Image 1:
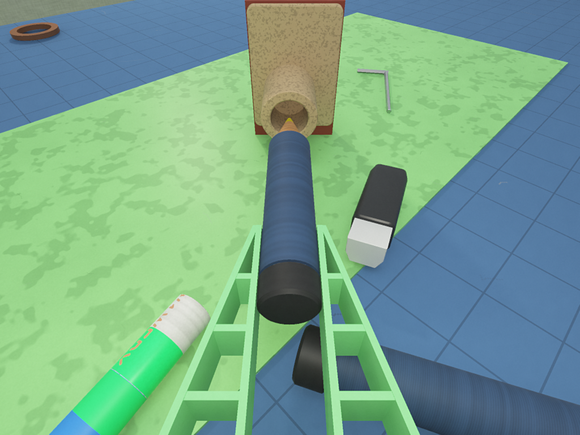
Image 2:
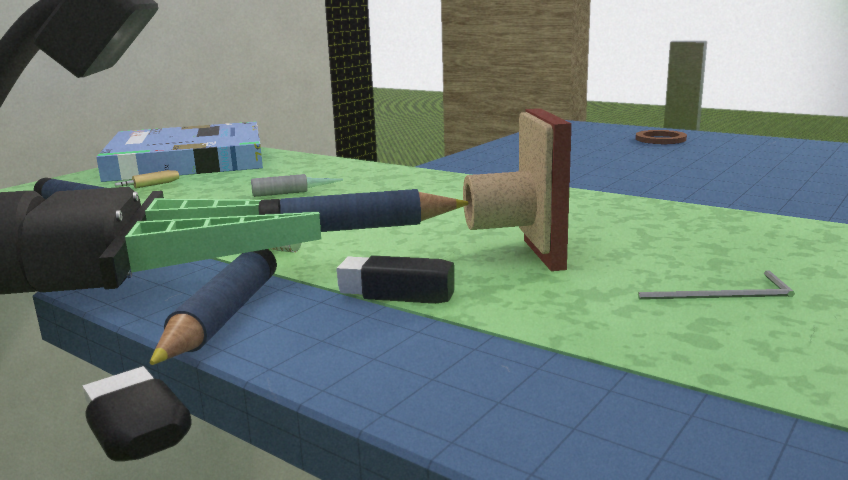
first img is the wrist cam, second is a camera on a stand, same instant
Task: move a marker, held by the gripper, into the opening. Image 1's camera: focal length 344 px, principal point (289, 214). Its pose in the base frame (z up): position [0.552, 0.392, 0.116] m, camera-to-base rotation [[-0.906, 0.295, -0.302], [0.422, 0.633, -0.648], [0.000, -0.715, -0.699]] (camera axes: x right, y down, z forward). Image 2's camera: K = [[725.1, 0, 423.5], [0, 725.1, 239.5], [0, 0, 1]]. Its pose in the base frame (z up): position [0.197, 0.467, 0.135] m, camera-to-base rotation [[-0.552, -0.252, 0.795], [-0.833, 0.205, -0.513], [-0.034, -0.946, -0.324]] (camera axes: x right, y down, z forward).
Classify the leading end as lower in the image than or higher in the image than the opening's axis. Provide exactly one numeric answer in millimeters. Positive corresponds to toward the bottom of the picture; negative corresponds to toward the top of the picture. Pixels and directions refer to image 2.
+0.1

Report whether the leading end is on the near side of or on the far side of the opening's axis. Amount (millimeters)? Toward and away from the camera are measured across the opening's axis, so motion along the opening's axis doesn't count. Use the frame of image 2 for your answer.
0.1 mm to the far side
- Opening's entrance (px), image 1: (289, 119)
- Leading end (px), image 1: (289, 119)
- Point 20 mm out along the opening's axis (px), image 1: (289, 141)
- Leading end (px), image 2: (467, 203)
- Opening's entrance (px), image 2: (468, 202)
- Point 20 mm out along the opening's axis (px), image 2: (429, 205)
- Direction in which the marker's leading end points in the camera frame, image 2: [0.99, -0.08, 0.13]
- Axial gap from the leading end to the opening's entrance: 0.1 mm
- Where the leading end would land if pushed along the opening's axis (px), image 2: (468, 203)
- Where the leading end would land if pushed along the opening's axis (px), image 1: (289, 119)
